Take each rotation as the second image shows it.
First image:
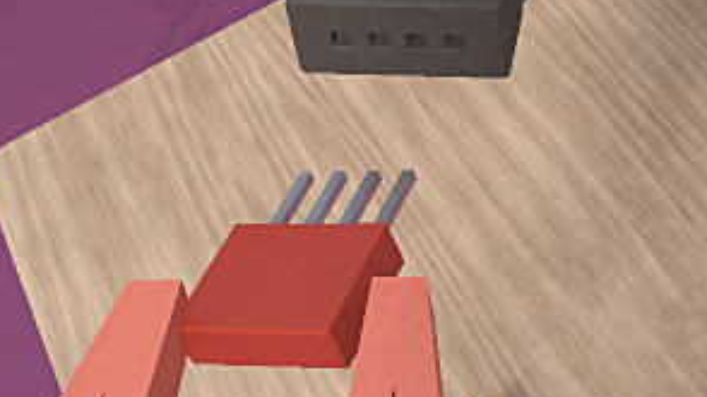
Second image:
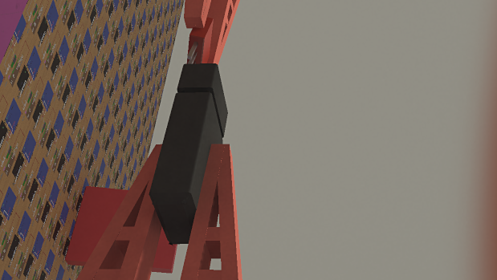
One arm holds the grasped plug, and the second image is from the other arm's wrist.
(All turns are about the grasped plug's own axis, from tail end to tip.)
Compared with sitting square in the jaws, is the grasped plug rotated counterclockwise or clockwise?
Clockwise

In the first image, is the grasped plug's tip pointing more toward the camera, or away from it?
Away
